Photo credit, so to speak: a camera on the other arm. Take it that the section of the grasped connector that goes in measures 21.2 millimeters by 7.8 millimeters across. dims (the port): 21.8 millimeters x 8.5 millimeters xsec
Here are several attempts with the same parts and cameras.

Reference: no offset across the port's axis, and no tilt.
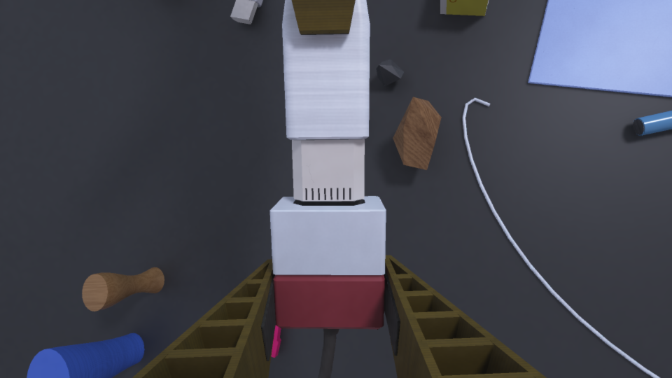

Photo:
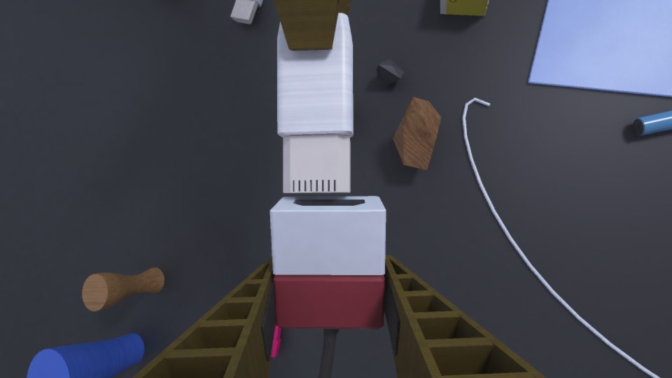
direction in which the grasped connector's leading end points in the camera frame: [0.01, 1.00, -0.01]

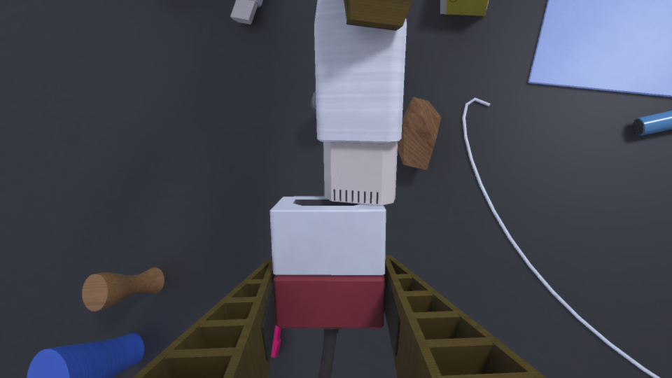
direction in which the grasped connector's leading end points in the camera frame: [0.01, 0.96, 0.27]

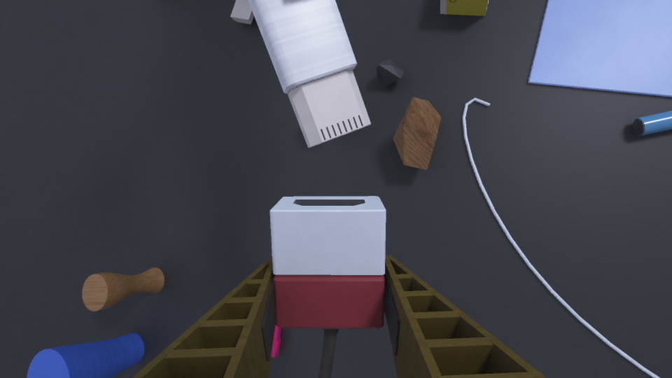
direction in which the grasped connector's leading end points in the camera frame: [0.35, 0.92, 0.16]

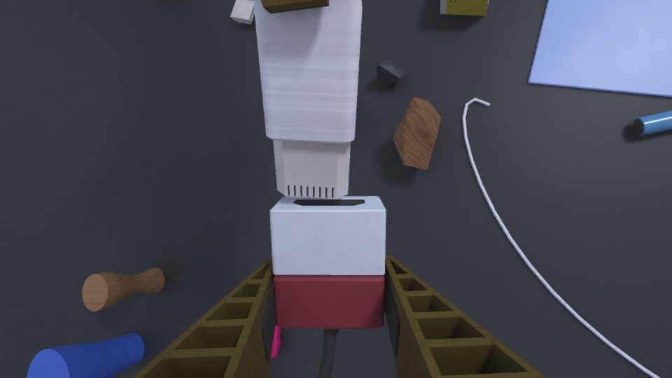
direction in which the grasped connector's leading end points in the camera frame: [-0.02, 0.86, 0.51]

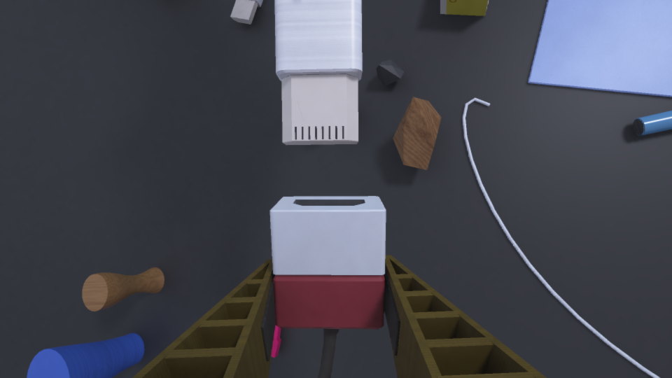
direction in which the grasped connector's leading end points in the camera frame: [0.01, 1.00, 0.03]

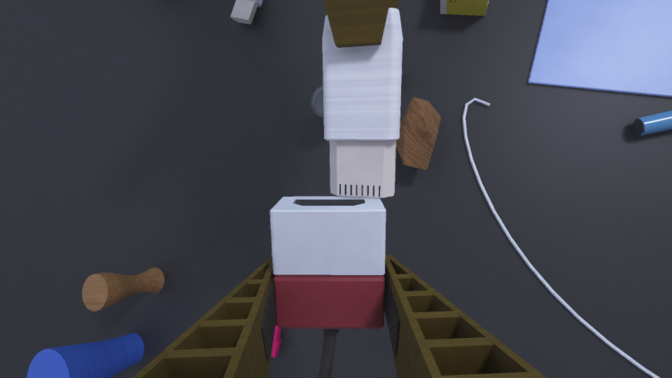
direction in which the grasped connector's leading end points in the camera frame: [0.01, 0.98, 0.21]

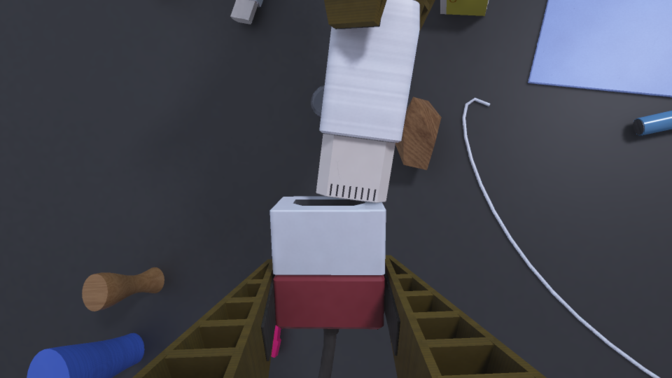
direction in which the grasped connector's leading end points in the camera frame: [-0.13, 0.98, 0.18]
